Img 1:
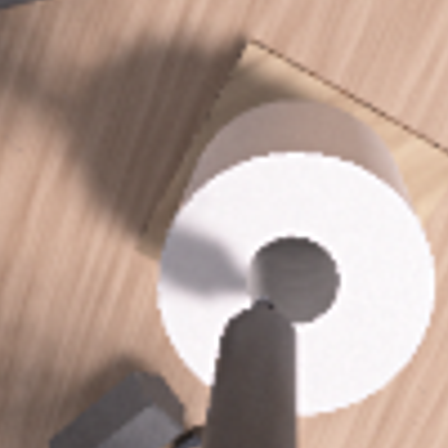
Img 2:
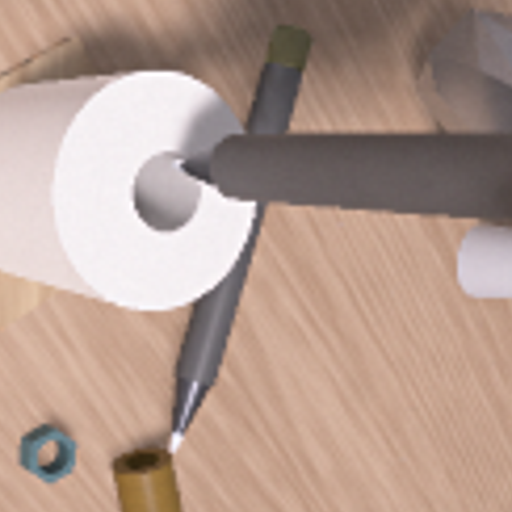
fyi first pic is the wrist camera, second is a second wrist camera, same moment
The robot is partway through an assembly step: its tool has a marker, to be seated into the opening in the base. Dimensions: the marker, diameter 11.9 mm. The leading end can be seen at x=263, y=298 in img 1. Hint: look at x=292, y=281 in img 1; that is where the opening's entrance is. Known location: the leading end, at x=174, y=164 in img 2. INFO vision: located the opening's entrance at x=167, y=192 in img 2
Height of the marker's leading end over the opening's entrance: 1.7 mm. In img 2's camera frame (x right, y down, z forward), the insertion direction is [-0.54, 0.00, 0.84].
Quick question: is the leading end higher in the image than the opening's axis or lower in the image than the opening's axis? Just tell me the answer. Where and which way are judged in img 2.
higher
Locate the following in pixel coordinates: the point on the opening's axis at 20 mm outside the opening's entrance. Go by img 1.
x=291, y=324
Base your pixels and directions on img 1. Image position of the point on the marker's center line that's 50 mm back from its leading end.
x=250, y=434
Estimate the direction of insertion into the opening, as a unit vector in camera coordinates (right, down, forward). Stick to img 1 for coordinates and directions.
[-0.01, -0.31, 0.95]
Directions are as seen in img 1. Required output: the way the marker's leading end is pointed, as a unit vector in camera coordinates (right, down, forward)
[-0.01, -0.31, 0.95]
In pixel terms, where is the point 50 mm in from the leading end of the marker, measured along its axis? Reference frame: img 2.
x=353, y=171
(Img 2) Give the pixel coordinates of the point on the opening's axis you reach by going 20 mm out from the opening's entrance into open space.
x=228, y=197
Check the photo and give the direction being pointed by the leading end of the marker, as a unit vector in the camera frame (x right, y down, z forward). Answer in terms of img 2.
[-0.54, 0.00, 0.84]
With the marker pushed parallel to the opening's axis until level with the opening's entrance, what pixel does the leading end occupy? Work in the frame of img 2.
x=169, y=164
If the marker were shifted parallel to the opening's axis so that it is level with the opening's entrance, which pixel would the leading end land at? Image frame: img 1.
x=263, y=295
